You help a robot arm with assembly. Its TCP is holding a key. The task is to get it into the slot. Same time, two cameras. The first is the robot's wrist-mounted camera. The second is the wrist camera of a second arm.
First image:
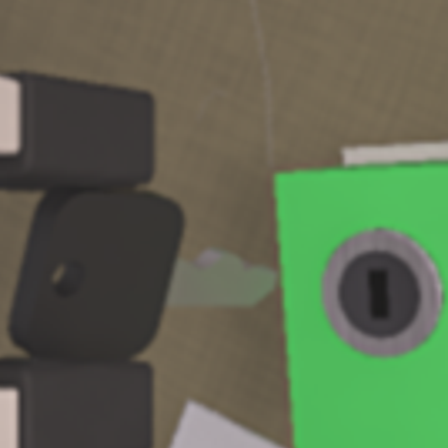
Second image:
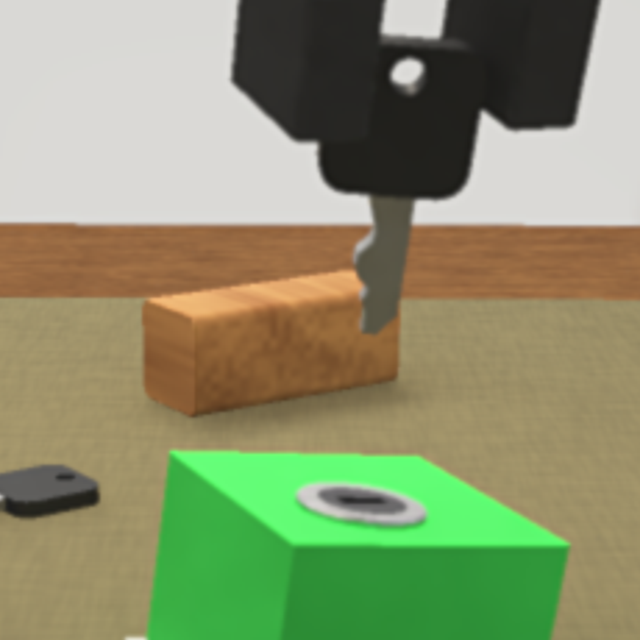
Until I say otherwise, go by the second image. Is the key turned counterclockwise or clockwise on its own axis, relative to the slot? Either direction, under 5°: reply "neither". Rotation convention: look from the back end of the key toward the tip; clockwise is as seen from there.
Clockwise
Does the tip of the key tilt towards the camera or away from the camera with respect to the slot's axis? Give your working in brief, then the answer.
If it were straight, the key would be seen about 80° from end-on
It's seen about 65° from end-on
Its back end leans 80 - 65 = 15° towards the camera, so its tip points away from the camera
So: Away
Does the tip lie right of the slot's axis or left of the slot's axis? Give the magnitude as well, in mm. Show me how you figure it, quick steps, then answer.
Tip at [368, 330], slot at [362, 500]
Gap along the axis ≈ 24.2 mm
Pushed straight in, it lands at [340, 510]
Its miss has a component of 20.4 px left
Scale that way ≈ 7.43 px/mm
Offset = 20.4 / 7.43 = 2.7 mm
So: 2.7 mm left
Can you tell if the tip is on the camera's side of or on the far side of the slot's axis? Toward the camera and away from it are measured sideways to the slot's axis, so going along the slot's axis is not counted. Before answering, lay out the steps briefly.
The second image: tip at [368, 330], slot at [362, 500]
The first image: tip at [269, 277], slot at [378, 294]
Let g be the gap along the axis, d the offset away from the second image's camera, and s the offset to the right in the second image
s ≈ -2.7 mm
In the second image it looks 21.7 mm out along the axis: 0.97 g + 0.25 d = 21.7
In the first image it looks 12.0 mm out along the axis: 0.4 g - 0.63 d + 0.66 s = 12.0
Solving: g = 24.1 mm, d = -6.6 mm
So: Camera's side
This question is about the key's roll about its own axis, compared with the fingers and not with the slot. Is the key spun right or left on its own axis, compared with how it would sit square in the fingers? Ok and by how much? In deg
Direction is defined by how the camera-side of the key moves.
20° left
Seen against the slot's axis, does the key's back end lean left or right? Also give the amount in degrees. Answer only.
0°
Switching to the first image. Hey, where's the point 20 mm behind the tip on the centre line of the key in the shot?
[153, 274]
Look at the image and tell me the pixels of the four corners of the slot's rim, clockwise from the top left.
[367, 269], [387, 269], [390, 319], [370, 319]
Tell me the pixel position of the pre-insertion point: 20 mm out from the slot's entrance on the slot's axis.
[318, 316]
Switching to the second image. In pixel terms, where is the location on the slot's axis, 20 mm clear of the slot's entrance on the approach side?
[385, 356]
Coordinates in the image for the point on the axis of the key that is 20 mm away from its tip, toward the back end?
[390, 182]
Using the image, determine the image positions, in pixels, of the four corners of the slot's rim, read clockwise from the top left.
[334, 497], [379, 498], [389, 504], [344, 503]
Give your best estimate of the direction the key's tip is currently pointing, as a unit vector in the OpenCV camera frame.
[-0.09, 0.81, 0.58]
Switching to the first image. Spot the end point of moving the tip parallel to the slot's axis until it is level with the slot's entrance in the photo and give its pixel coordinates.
[347, 255]
